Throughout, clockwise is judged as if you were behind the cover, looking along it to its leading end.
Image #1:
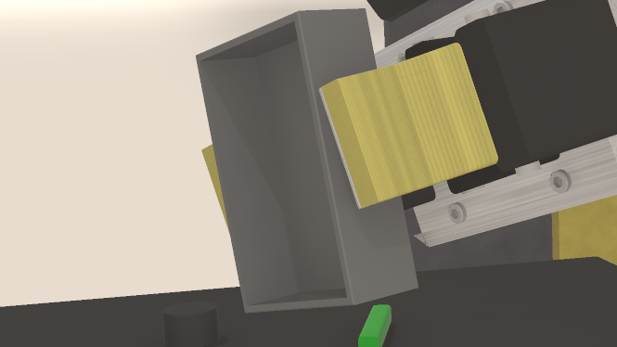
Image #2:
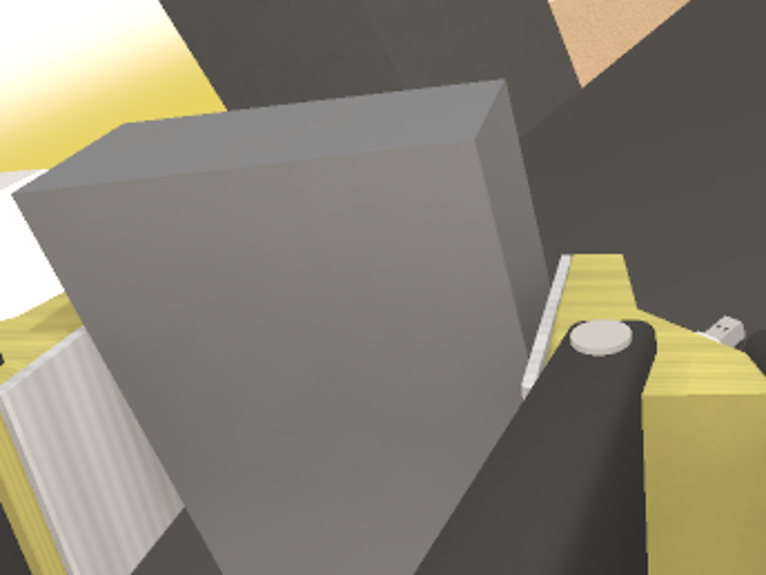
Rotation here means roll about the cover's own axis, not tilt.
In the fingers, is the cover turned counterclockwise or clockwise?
Counterclockwise
